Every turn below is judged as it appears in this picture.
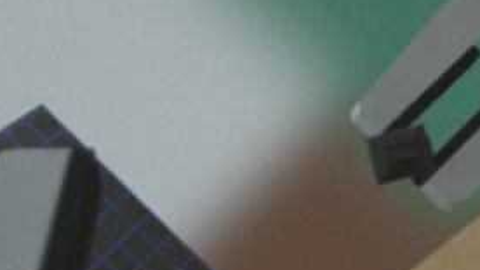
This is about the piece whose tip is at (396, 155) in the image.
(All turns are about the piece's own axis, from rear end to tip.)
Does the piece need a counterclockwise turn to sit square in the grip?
Yes
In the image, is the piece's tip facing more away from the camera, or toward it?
Toward
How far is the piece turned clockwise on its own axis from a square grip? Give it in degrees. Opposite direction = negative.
+31
